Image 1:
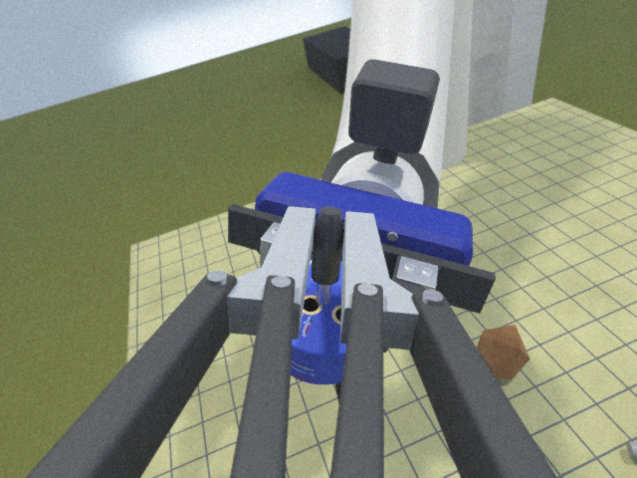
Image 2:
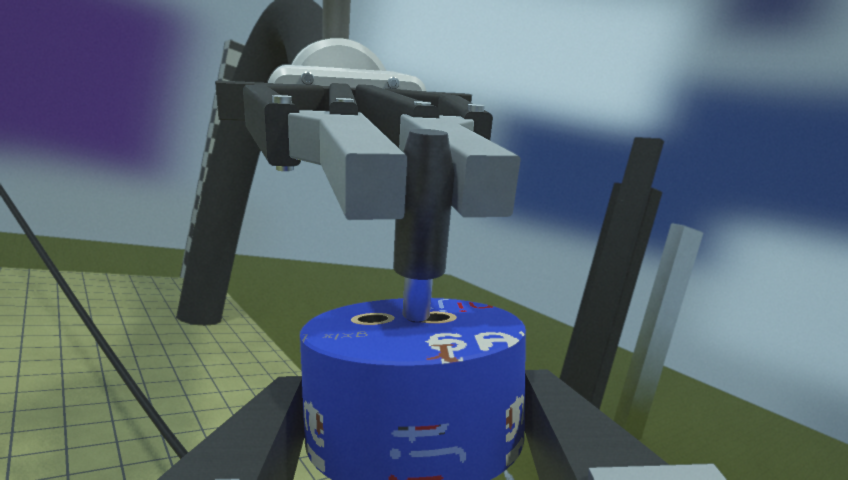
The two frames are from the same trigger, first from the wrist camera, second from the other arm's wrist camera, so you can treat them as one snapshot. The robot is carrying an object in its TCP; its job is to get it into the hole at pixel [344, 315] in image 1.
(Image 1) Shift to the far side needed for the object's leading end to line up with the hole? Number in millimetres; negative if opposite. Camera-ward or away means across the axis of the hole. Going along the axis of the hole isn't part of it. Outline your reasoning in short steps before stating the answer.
Image 1: leading end at (322,301), hole at (344,315)
Image 2: leading end at (415,317), hole at (372,318)
Let g be the gap along the axis, d the offset away from image 1's camera, and s the offset to the right in image 1
s ≈ -8.3 mm
In image 1 it looks 3.3 mm out along the axis: 0.57 g + 0.82 d + 0.04 s = 3.3
In image 2 it looks -0.2 mm out along the axis: 0.96 g - 0.26 d - 0.02 s = -0.2
Solving: g = 0.7 mm, d = 4.0 mm
Answer: -4.0

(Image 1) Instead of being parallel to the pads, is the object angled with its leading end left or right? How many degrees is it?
0 deg

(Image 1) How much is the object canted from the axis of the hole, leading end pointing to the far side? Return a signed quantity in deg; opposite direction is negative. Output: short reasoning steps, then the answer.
Leading end at (322,301)
30 mm back along its center line: (329,229)
If it were straight, that would be at (328,245)
The difference has a component of 18.3 px to the far side
At about 2.17 px/mm, that's 18.3 / 2.17 = 8.4 mm
Its tail end leans asin(8.4 / 30) = 16° that way, so its leading end points to the near side
Answer: -16
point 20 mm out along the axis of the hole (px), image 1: (350,279)
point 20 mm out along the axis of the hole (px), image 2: (370,221)
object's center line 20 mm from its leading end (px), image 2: (422,224)
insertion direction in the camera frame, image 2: [0.02, 0.99, 0.10]
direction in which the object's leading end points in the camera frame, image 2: [-0.07, 0.93, 0.37]
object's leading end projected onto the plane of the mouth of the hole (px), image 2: (416,320)
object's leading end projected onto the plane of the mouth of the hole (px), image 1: (322,303)
